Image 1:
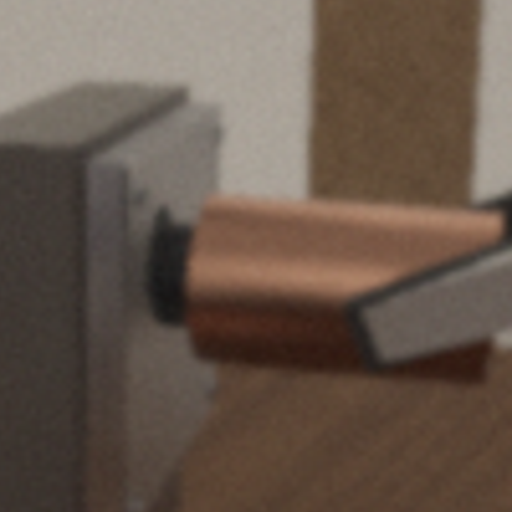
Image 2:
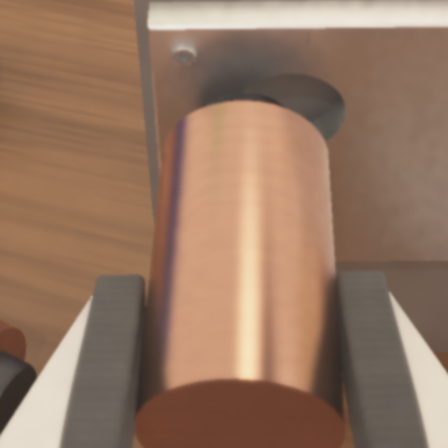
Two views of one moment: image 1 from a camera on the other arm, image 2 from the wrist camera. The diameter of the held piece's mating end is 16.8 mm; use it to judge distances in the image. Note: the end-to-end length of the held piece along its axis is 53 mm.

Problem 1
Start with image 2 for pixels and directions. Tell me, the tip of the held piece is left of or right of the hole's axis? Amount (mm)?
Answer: 7.5 mm left
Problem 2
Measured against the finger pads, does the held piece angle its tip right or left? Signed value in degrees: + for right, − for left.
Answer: 2
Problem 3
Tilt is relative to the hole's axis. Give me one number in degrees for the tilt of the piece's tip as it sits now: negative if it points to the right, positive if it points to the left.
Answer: -2°
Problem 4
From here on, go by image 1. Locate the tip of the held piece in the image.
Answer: (164, 274)
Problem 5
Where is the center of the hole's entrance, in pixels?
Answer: (160, 261)
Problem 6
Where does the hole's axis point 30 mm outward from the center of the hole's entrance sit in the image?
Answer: (340, 274)
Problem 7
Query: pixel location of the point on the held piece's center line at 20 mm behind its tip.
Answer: (287, 284)
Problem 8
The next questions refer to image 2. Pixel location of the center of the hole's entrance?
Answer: (289, 113)
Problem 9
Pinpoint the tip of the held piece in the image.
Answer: (245, 125)
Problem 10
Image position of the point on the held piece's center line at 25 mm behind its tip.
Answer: (243, 250)
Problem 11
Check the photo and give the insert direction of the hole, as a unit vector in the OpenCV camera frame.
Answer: [0.00, -0.65, 0.76]
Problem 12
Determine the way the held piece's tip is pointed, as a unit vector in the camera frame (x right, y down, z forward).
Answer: [0.04, -0.65, 0.76]
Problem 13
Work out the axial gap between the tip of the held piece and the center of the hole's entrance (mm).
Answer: 2.4
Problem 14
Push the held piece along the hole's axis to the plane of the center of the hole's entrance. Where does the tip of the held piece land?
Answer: (245, 115)
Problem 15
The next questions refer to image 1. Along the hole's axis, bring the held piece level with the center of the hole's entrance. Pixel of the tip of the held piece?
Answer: (149, 273)
